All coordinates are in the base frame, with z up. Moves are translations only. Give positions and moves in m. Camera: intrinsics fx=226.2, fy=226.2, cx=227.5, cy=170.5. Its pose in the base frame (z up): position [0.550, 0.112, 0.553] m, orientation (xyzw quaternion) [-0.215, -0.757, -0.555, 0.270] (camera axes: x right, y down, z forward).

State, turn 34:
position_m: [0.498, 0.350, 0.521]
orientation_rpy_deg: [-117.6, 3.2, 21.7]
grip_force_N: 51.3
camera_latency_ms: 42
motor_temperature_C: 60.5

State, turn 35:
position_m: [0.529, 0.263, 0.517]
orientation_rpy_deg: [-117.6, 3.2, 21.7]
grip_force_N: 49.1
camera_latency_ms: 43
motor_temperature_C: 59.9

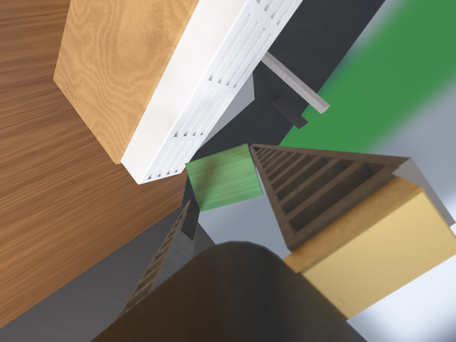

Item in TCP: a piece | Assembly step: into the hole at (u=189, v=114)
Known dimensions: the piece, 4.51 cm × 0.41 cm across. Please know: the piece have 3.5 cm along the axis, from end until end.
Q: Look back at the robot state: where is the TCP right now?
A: [0.529, 0.263, 0.517]
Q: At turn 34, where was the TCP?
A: [0.498, 0.350, 0.521]
